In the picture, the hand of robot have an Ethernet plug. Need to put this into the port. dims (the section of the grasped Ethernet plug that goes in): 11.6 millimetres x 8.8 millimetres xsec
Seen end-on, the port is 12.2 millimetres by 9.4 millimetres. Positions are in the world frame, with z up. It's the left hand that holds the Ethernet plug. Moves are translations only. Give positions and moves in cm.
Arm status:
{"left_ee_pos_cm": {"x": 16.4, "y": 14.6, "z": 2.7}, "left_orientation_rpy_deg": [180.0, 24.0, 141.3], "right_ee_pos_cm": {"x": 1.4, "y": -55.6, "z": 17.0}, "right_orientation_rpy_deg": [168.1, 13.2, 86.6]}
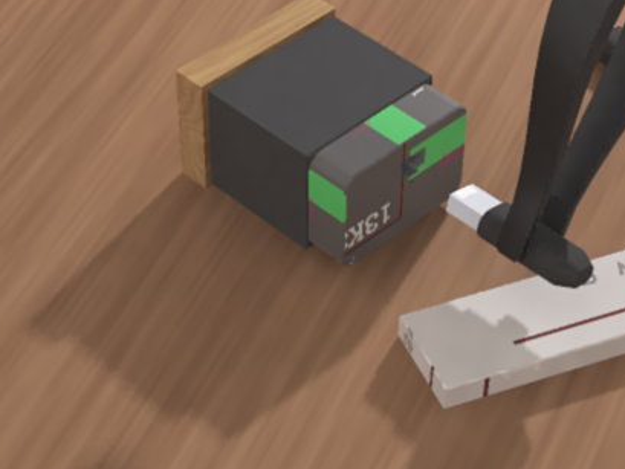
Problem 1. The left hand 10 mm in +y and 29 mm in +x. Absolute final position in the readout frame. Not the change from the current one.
{"x": 19.3, "y": 15.6, "z": 2.7}
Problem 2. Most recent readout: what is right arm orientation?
[168.1, 13.2, 86.6]
